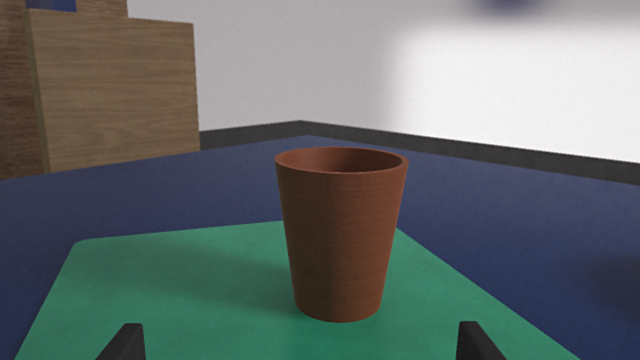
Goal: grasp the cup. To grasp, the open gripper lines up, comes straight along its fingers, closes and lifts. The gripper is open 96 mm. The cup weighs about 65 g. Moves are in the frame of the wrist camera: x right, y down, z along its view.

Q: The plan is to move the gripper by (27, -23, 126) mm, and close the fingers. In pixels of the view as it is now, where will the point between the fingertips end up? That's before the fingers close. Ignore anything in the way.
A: (356, 230)

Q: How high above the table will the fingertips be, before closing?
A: 48 mm

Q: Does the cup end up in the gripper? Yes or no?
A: Yes
